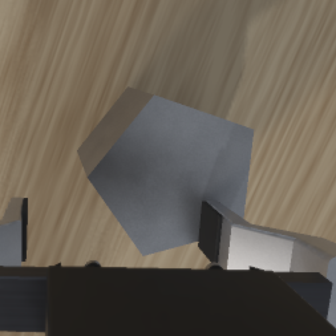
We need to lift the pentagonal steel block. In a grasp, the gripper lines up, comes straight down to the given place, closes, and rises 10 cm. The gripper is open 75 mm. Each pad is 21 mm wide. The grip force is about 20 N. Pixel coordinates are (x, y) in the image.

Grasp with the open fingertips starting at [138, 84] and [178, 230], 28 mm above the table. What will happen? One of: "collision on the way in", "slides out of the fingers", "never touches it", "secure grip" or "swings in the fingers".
secure grip
